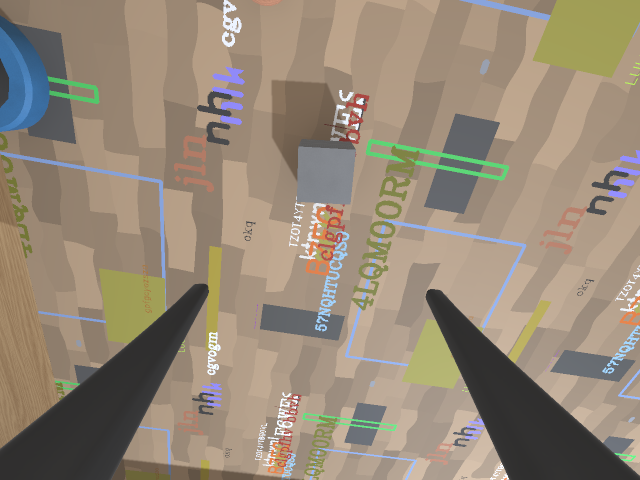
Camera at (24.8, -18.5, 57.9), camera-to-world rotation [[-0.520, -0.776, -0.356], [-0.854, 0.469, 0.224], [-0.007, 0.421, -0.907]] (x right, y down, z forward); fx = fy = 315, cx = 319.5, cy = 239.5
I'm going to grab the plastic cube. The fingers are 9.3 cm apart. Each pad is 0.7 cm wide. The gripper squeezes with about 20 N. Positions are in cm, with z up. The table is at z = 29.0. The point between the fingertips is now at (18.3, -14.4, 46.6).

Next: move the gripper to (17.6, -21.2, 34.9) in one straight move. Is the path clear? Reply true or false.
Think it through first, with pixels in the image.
Path of the gripper's tip: (317, 291) to (406, 165)
Height above the table: 17.6 cm to 5.9 cm
Nothing is in the way.
Answer: true
